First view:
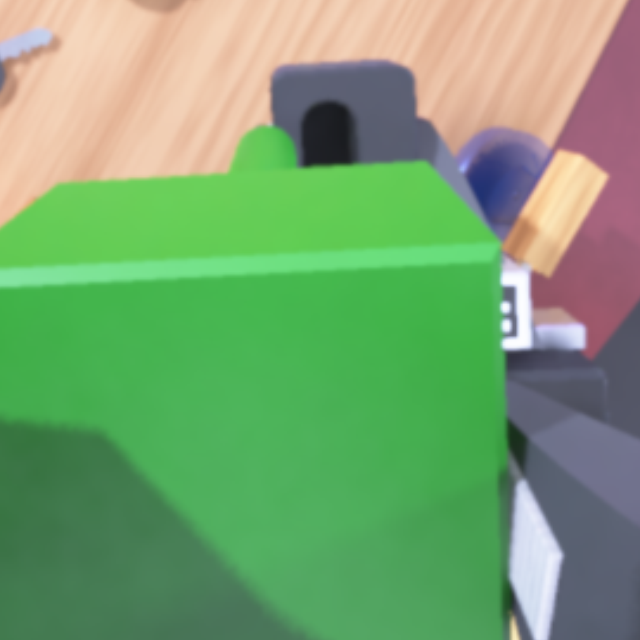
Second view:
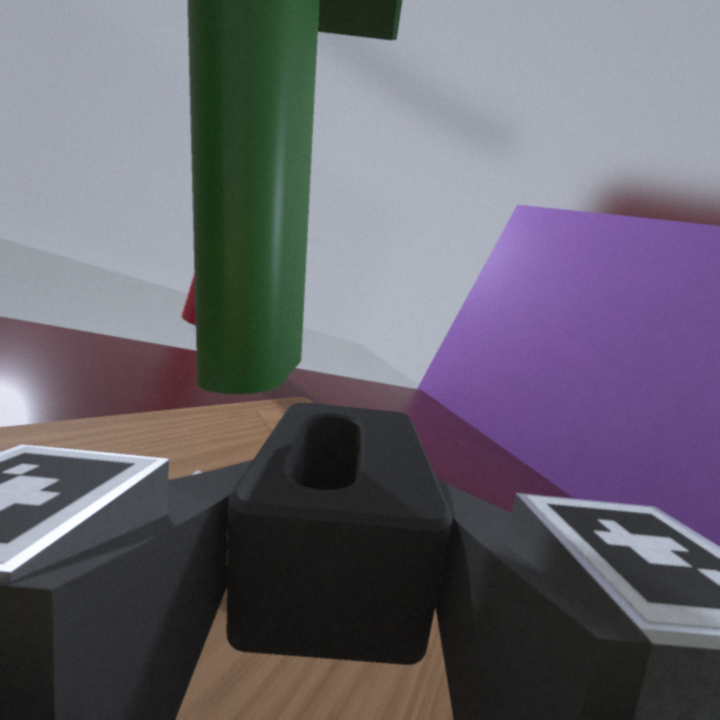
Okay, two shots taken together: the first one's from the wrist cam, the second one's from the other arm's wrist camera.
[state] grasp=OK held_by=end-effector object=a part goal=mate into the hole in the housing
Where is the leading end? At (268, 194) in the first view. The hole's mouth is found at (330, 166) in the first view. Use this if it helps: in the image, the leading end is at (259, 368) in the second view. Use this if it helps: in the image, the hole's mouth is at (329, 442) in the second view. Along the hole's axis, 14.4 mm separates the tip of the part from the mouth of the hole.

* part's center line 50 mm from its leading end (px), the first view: (258, 288)
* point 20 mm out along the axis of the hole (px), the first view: (338, 187)
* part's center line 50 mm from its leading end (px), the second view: (265, 45)
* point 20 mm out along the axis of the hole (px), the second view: (338, 345)
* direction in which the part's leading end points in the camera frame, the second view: [-0.09, 0.97, 0.21]
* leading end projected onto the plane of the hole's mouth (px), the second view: (256, 440)
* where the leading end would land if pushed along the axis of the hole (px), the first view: (269, 179)

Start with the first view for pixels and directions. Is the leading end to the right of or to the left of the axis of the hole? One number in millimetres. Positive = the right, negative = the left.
-14

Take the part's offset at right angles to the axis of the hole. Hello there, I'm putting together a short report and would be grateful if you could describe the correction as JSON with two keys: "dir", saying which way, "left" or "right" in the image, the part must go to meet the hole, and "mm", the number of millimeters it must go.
{"dir": "right", "mm": 14}

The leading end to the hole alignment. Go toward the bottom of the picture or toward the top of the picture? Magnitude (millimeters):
up, 3 mm

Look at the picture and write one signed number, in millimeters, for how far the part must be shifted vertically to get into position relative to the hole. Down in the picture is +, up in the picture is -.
-3 mm

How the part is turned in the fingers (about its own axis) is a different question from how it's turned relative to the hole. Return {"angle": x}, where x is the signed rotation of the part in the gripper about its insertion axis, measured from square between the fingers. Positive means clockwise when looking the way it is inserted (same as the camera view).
{"angle": -9}

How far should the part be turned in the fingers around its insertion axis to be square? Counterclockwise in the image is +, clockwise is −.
-9°

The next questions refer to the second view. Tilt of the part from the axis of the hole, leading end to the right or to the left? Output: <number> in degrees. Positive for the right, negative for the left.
+1

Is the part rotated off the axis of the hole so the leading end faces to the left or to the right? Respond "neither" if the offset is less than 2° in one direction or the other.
neither

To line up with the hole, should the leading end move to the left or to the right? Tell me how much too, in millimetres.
right, 14 mm
